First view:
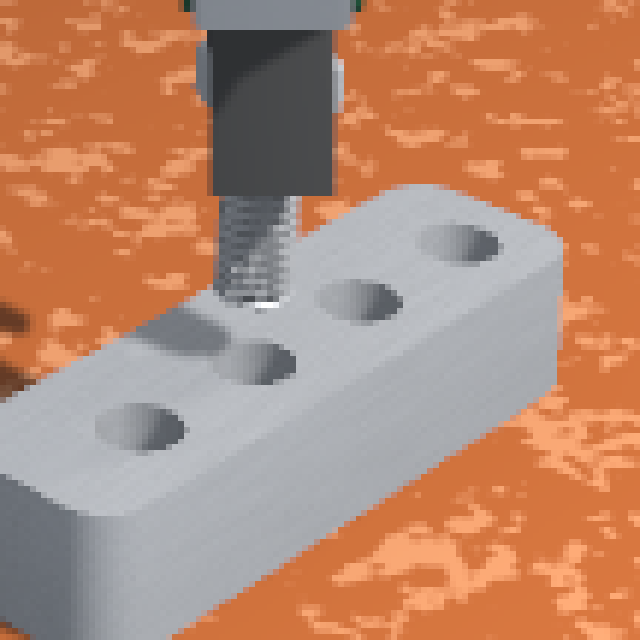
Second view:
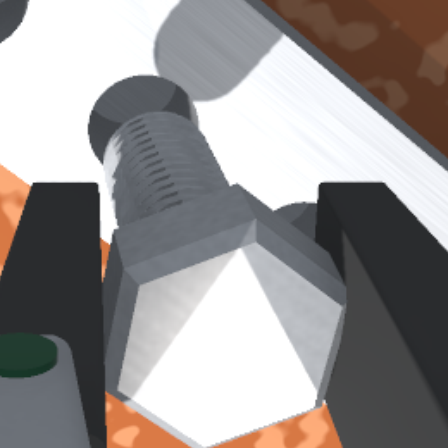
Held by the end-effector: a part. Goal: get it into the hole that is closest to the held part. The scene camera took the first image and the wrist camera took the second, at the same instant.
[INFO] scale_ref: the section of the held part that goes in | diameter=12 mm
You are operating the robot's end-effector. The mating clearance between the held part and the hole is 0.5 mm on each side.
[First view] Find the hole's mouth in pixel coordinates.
(252, 362)
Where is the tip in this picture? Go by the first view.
(252, 292)
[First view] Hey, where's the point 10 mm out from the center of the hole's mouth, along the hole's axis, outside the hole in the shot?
(254, 301)
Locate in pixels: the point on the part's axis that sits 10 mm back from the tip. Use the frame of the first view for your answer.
(257, 230)
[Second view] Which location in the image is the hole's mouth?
(143, 128)
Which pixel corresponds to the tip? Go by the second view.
(155, 159)
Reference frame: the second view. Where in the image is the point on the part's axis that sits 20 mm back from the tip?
(188, 242)
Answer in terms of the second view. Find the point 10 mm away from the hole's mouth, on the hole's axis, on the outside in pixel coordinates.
(151, 158)
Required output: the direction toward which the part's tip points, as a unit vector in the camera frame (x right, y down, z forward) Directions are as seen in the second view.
[-0.10, -0.40, 0.91]
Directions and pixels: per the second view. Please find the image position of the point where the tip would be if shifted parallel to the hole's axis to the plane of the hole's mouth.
(146, 126)
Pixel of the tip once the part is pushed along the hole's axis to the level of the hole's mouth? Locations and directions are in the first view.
(251, 360)
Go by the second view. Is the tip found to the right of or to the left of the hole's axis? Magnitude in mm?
Right, 0.4 mm
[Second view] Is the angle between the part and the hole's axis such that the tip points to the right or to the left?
Left
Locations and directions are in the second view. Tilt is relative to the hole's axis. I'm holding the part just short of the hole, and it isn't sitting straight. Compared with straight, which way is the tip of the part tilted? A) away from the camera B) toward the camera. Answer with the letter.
B
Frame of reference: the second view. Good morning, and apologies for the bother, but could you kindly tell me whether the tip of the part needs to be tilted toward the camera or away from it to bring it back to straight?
Away
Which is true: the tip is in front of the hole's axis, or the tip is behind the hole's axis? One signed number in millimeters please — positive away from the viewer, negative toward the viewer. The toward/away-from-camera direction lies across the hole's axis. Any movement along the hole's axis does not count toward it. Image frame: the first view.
0.3
